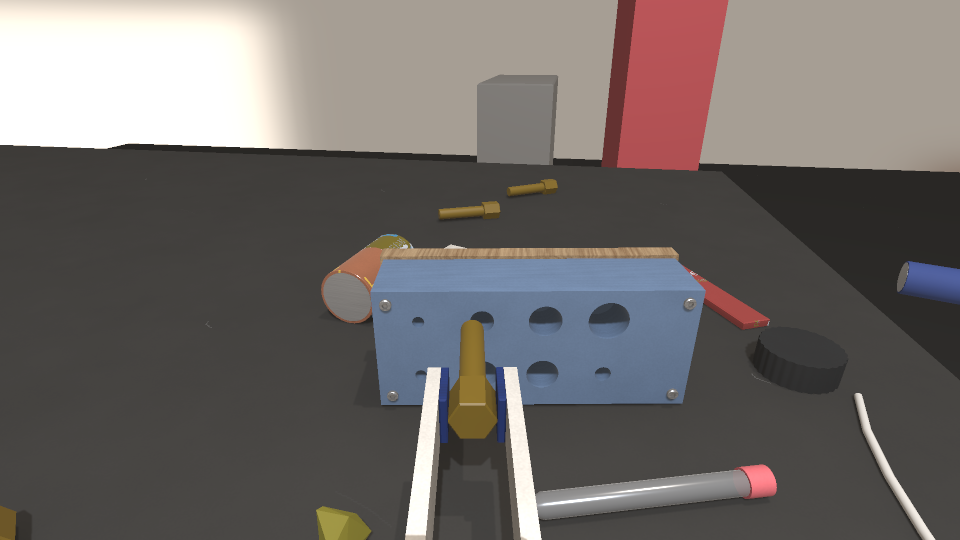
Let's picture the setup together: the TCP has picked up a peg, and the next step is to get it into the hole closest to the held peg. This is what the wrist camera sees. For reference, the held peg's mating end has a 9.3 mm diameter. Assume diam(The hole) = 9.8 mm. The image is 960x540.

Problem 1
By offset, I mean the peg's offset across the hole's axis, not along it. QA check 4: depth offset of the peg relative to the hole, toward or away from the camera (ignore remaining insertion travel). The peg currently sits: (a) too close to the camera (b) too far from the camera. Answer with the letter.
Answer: b
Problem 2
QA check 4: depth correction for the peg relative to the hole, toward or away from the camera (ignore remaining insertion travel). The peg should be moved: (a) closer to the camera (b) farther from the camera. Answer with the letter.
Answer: a
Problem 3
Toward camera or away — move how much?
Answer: 2 mm toward the camera.
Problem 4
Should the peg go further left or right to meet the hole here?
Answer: right
